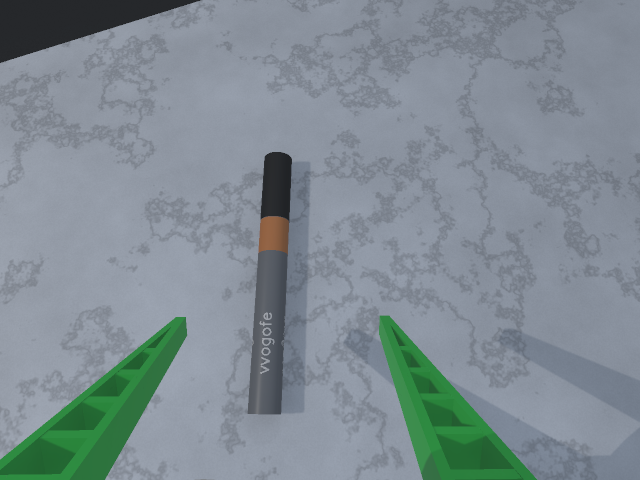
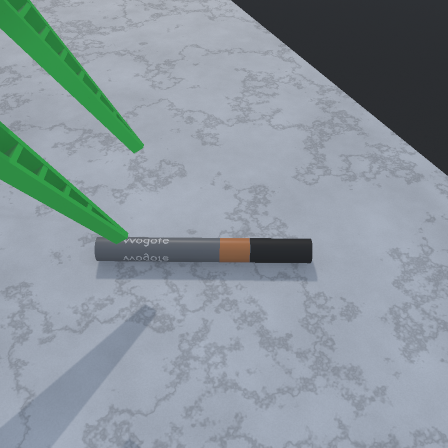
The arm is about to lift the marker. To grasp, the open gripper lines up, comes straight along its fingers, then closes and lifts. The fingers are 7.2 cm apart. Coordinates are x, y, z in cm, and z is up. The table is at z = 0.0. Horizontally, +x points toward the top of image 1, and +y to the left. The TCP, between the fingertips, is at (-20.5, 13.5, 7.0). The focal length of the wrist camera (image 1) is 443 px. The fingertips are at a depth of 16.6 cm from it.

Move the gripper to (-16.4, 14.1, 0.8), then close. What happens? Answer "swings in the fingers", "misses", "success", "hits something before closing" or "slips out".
success

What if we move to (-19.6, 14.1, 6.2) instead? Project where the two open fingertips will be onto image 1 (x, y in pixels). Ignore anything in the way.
(179, 306) and (360, 305)

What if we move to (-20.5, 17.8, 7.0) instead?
(71, 325) and (265, 324)

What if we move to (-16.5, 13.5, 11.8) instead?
(158, 166) and (394, 166)

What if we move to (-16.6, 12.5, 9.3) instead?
(208, 205) and (410, 204)

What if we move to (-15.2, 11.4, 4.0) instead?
(258, 225) and (408, 225)

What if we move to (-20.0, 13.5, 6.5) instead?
(191, 314) and (376, 313)

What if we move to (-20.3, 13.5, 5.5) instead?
(196, 328) and (374, 327)
